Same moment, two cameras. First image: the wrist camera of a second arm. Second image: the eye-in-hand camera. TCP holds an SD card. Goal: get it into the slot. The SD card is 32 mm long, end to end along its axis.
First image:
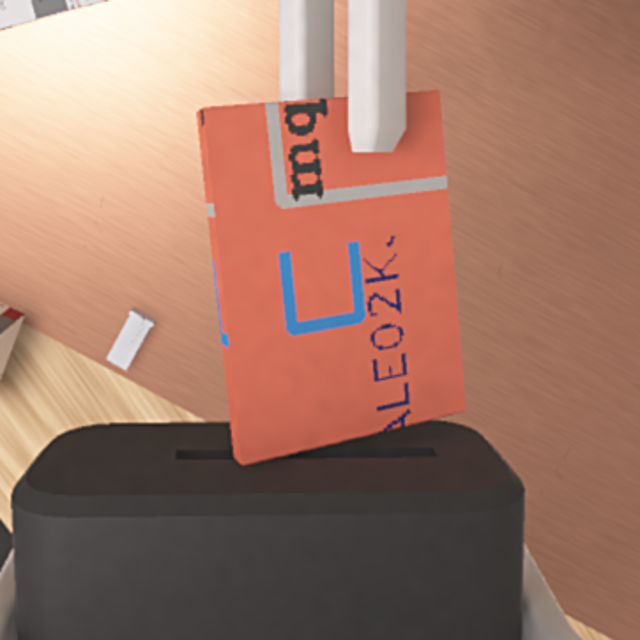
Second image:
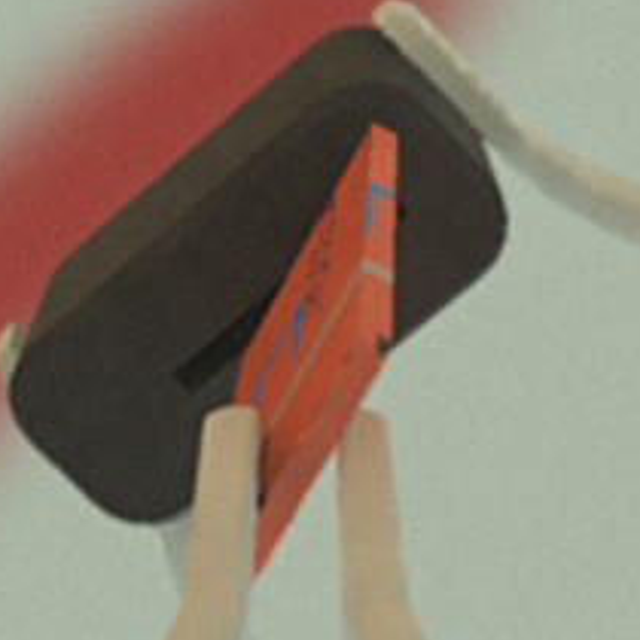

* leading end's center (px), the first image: [355, 434]
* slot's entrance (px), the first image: [305, 453]
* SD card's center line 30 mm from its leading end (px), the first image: [325, 120]
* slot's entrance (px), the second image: [288, 295]
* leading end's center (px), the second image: [317, 249]
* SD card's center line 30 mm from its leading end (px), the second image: [284, 485]
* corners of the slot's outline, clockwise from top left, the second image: [170, 374], [388, 192], [408, 213], [190, 394]
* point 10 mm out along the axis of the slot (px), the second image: [286, 356]
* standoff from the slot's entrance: 1.1 mm
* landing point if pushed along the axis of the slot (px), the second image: [317, 243]
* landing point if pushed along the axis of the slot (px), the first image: [355, 446]

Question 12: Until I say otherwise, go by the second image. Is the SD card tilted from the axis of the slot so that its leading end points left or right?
right

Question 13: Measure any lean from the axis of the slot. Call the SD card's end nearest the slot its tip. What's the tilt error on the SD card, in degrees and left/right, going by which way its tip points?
4.5° right

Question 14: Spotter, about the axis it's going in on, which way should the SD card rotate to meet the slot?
Clockwise

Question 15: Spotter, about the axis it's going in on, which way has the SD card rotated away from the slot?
Counterclockwise

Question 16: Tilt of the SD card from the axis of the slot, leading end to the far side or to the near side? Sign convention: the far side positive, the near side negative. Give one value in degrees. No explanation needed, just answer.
-2.8

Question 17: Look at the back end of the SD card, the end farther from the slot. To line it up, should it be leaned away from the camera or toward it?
Toward it

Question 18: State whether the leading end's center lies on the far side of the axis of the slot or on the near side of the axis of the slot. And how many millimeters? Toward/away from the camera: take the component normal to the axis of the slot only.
near side, 4.6 mm

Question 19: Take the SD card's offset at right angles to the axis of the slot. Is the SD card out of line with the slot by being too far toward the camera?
Yes

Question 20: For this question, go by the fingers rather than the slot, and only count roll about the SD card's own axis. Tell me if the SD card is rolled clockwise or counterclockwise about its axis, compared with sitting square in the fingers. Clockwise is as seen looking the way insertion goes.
clockwise
